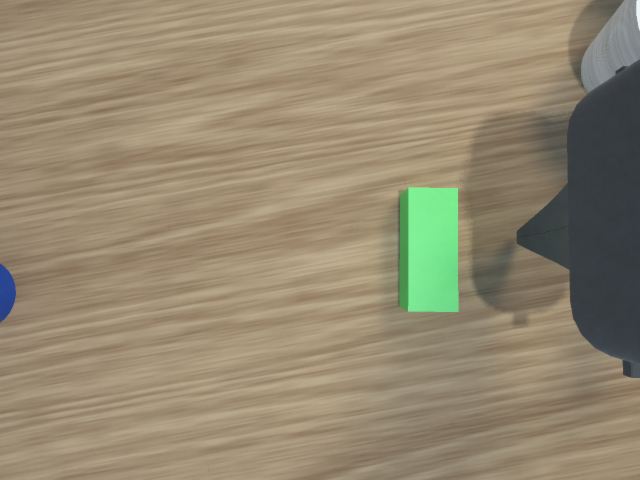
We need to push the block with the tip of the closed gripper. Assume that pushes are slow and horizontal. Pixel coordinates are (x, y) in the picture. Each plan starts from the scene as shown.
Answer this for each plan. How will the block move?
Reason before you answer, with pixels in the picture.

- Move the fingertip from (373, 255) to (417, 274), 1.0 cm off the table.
Center of mass: (427, 250)
Looking along the push, its line passes 1.6 cm right of the center of mass.
Pushing on the right turns it counterclockwise.
Answer: It slides, and turns counterclockwise by about 15° (seen from above).

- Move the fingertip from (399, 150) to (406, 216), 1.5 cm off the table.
Center of mass: (427, 250)
Looking along the push, its line passes 1.1 cm right of the center of mass.
Pushing on the right turns it counterclockwise.
Answer: It slides, and turns counterclockwise by about 10° (seen from above).

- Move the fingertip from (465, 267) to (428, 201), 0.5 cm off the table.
Center of mass: (427, 250)
Looking along the push, its line passes 1.9 cm right of the center of mass.
Pushing on the right turns it counterclockwise.
Answer: It slides, and turns counterclockwise by about 15° (seen from above).
